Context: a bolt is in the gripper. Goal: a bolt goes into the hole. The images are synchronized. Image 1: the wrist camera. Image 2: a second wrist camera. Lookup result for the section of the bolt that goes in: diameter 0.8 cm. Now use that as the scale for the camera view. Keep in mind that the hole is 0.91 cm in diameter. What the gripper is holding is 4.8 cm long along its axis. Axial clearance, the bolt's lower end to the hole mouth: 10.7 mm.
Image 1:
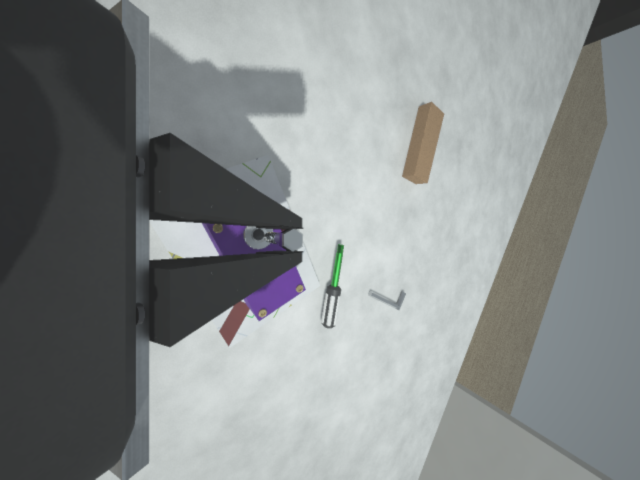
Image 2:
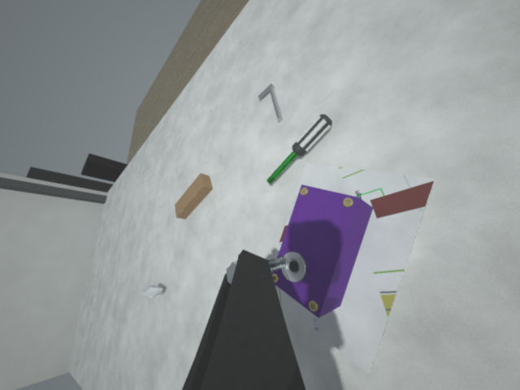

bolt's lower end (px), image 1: (269, 237)
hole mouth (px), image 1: (259, 234)
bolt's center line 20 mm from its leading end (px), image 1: (277, 238)
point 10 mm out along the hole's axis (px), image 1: (263, 236)
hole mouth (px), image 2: (292, 266)
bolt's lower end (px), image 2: (282, 262)
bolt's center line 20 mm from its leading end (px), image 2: (265, 266)
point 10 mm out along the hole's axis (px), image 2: (285, 267)
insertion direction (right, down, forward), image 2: [0.67, 0.22, 0.71]
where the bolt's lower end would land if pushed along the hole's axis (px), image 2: (290, 261)
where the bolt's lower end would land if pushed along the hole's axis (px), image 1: (264, 235)
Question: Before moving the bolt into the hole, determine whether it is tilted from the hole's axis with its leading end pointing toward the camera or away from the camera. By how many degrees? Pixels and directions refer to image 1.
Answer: 6° away
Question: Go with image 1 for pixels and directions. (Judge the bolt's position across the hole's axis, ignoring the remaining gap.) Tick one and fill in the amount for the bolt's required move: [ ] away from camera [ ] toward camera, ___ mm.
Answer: Toward camera, 4 mm
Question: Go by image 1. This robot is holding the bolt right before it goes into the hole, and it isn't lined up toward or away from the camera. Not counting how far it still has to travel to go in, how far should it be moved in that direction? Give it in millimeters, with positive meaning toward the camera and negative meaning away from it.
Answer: +4 mm
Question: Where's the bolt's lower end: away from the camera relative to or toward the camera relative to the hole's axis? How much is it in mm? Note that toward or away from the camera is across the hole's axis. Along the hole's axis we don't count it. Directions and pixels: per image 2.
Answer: 2 mm away
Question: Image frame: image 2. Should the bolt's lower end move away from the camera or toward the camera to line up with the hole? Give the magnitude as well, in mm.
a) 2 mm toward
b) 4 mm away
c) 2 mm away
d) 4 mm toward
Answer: a
